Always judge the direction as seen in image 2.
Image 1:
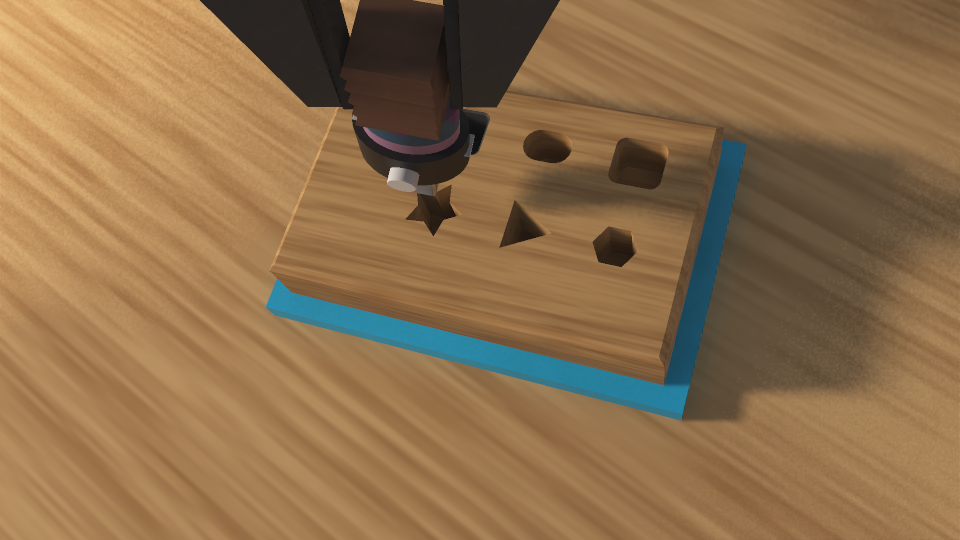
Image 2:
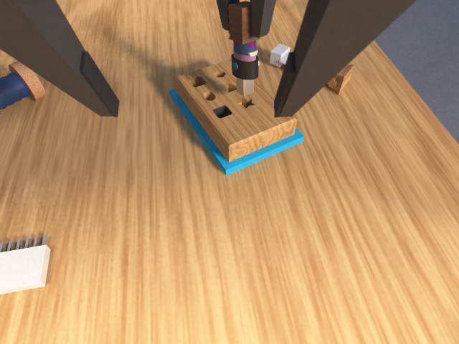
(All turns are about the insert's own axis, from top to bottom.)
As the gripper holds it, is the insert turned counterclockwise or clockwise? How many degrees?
Clockwise, 11 deg
